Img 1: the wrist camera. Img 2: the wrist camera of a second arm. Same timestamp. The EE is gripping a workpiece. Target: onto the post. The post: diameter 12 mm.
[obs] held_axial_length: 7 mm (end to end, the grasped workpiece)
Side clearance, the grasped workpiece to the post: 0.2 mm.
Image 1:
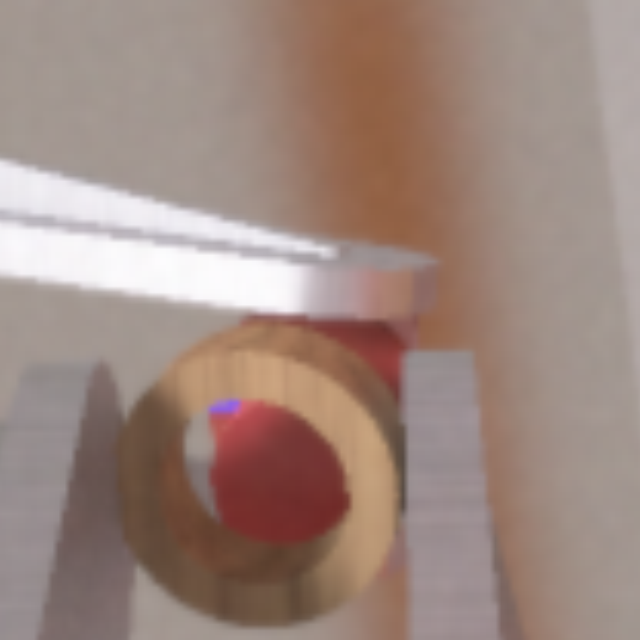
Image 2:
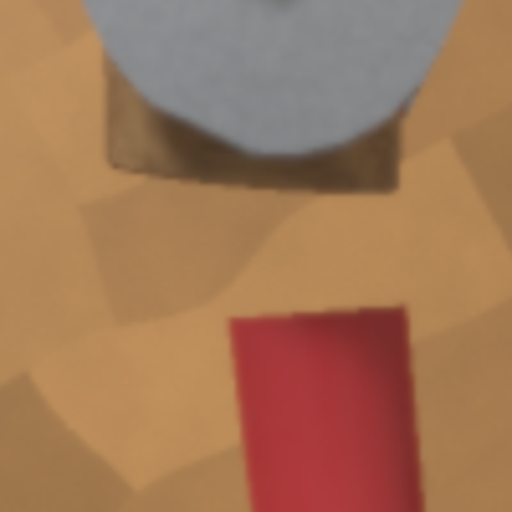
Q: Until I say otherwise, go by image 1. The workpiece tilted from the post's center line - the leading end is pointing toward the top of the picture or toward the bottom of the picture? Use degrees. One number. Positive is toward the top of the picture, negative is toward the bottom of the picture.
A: +9

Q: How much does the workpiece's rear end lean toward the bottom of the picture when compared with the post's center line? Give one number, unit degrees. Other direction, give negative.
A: +9

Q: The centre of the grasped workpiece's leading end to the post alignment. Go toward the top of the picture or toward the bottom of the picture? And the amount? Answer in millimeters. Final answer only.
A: 3.1 mm down

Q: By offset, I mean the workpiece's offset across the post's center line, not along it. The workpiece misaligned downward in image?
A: No

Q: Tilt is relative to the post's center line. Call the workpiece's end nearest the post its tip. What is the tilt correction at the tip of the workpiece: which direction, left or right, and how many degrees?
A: Left, 8°
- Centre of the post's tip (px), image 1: (294, 479)
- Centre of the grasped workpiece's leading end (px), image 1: (275, 457)
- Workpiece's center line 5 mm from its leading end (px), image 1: (260, 482)
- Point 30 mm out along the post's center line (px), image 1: (265, 580)
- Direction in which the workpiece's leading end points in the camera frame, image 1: [0.14, -0.36, 0.92]
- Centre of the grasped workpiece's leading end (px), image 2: (254, 177)
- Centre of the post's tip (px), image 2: (317, 312)
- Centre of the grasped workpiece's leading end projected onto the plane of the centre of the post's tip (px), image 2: (269, 315)
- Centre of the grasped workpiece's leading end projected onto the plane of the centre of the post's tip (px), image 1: (283, 436)
